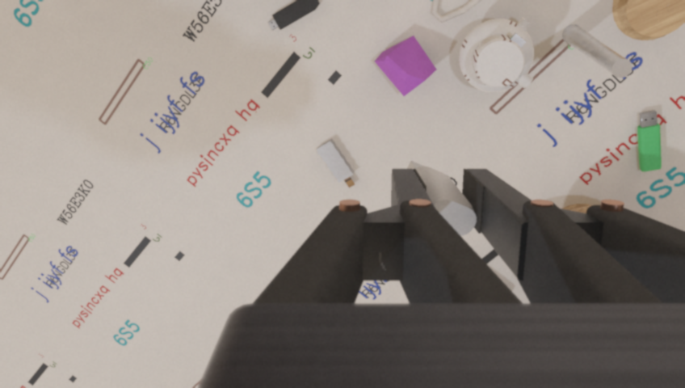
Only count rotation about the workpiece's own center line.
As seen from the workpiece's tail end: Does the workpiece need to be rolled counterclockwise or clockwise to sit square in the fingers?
Counterclockwise
